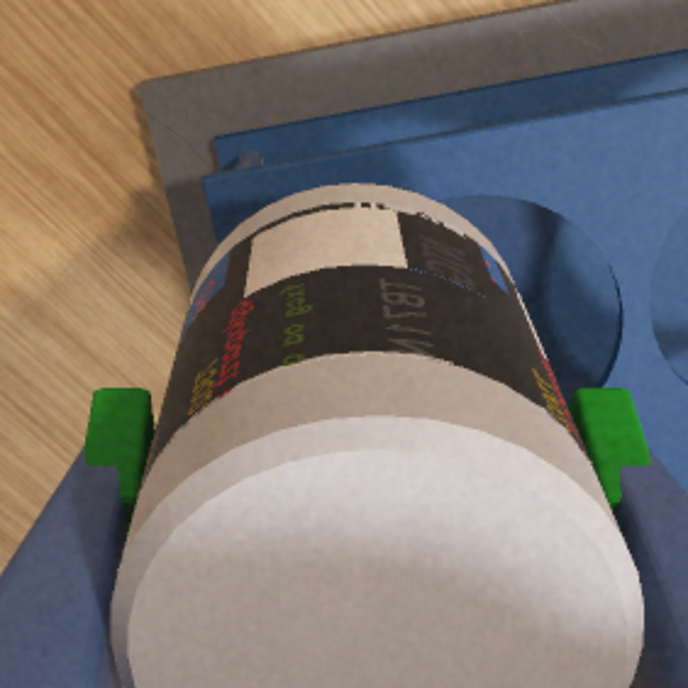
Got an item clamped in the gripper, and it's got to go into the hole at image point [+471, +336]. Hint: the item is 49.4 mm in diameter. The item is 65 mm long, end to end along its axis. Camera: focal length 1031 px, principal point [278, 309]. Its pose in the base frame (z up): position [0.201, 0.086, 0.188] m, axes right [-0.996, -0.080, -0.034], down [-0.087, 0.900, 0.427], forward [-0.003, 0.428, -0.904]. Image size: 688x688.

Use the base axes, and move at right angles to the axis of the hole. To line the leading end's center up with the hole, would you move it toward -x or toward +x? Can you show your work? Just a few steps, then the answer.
Move to the right ≈ 18.4 mm, along [-0.95, -0.30, 0.00]
Move away from the viewer ≈ 14.7 mm, along [-0.30, 0.95, 0.00]
x: 18.4 × -0.95 + 14.7 × -0.3 = -21.9 mm
Answer: -x

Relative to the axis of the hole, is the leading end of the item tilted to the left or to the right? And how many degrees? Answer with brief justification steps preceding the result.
Leading end at [352, 338]
50 mm back along its center line: [367, 554]
If it were straight, that would be at [367, 554]
The difference has a component of 0.0 px to the right
At about 9.55 px/mm, that's 0.0 / 9.55 = 0.0 mm
Its tail end leans asin(0.0 / 50) = 0° that way
Answer: 0 degrees

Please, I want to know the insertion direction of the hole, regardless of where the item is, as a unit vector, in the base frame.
[0.00, 0.00, -1.00]

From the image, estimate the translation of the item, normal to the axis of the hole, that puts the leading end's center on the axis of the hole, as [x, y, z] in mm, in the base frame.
[-22.0, 8.5, 0.0]

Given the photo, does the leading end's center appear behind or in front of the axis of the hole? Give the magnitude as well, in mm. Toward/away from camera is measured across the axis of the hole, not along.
in front, 14.7 mm

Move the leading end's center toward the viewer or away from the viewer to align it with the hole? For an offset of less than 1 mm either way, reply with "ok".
away

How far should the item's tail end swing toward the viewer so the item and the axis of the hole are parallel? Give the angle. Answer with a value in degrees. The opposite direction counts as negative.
0

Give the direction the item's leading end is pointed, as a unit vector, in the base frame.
[0.00, 0.00, -1.00]

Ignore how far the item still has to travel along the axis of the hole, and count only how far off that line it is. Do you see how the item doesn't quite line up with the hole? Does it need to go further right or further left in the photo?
It needs to go further right.

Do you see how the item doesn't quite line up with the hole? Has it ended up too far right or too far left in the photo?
It's ended up too far left.

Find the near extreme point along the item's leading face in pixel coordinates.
[321, 196]

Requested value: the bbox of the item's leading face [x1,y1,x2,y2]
[201, 193, 506, 466]

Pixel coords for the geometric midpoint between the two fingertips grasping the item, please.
[358, 424]

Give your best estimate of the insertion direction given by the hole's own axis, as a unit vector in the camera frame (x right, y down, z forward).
[0.03, -0.43, 0.90]

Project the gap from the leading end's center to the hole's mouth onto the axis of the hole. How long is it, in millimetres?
21.6 mm

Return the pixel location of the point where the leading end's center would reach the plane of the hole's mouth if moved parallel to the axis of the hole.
[348, 279]

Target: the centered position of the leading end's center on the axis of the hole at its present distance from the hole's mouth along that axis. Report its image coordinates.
[490, 400]
